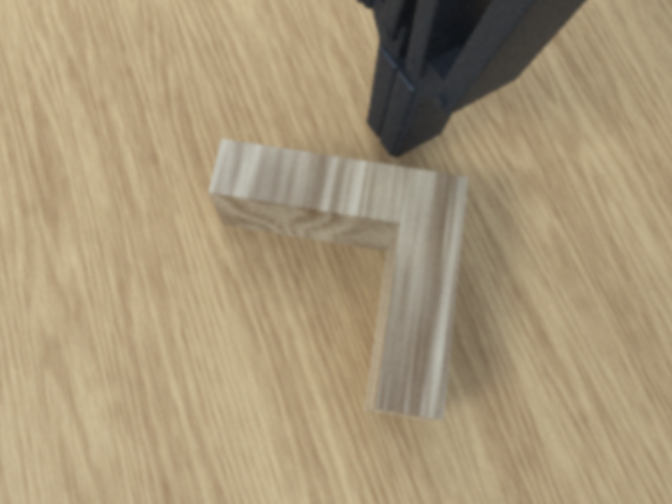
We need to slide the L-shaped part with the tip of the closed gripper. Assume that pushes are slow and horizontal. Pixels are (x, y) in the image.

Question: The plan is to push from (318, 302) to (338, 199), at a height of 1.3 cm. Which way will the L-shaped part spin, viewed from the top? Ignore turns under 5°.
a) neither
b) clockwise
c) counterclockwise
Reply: b
